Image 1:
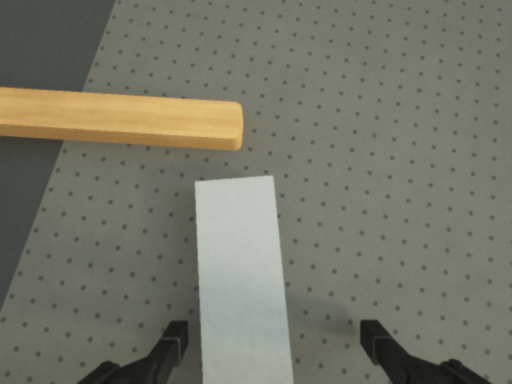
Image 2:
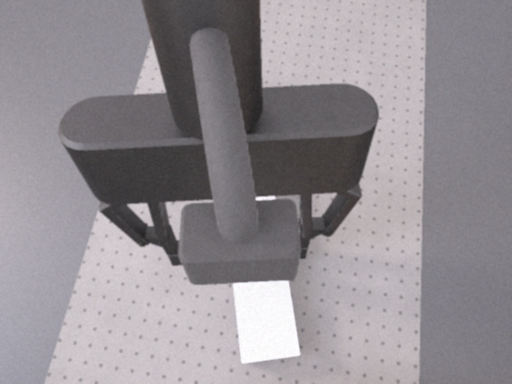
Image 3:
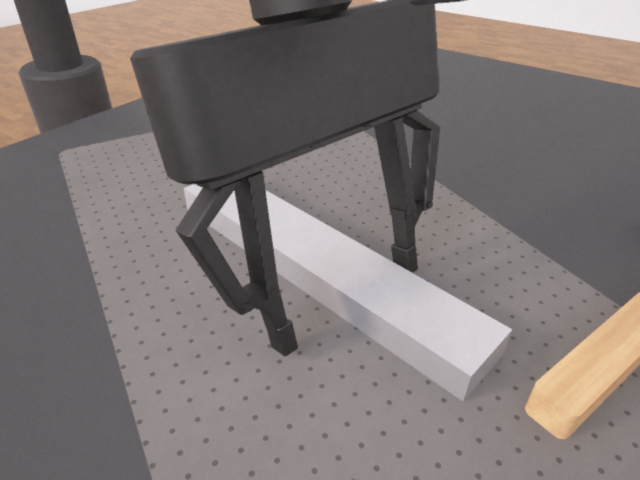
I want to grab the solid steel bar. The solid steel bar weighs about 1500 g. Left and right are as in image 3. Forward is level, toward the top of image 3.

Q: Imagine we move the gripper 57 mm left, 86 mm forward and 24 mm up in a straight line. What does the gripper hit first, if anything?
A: Nothing
